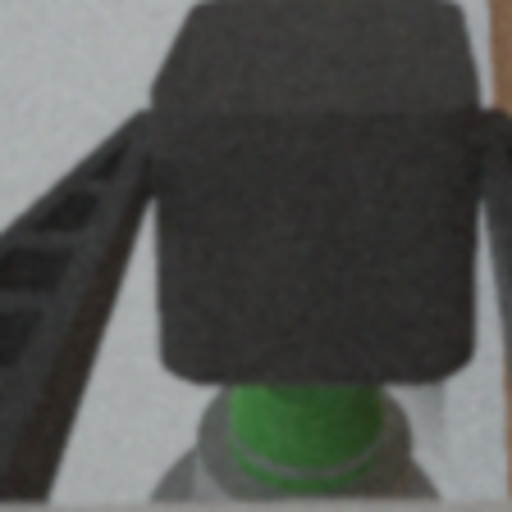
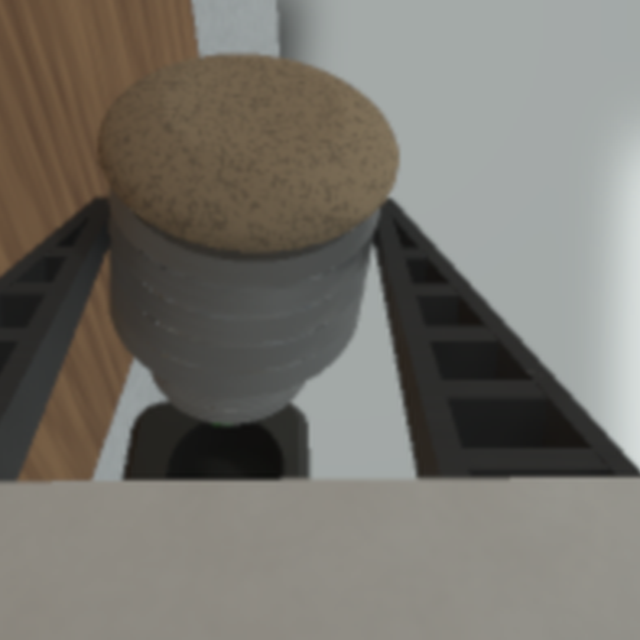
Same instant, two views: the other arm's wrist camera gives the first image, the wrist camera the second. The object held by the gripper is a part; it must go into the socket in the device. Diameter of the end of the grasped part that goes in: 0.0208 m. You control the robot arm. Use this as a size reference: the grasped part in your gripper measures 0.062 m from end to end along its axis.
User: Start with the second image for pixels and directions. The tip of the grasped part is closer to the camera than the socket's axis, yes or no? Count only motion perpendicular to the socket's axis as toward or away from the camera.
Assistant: No

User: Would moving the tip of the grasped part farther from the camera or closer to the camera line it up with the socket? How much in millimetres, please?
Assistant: 5.2 mm closer

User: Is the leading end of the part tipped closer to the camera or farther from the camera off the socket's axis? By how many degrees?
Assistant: 1.4° closer

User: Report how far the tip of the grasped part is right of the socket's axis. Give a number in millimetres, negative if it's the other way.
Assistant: 0.8

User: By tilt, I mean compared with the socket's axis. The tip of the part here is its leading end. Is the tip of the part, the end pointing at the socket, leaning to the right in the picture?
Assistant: No
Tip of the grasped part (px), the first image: (311, 368)
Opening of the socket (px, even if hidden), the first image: (310, 281)
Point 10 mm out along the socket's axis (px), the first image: (310, 351)
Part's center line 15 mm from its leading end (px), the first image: (303, 463)
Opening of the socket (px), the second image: (225, 469)
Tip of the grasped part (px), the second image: (227, 388)
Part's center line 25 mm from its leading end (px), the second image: (236, 288)
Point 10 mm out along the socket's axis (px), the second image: (224, 436)
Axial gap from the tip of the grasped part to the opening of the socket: 16.1 mm
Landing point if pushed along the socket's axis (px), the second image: (229, 443)
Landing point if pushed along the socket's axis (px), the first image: (310, 258)
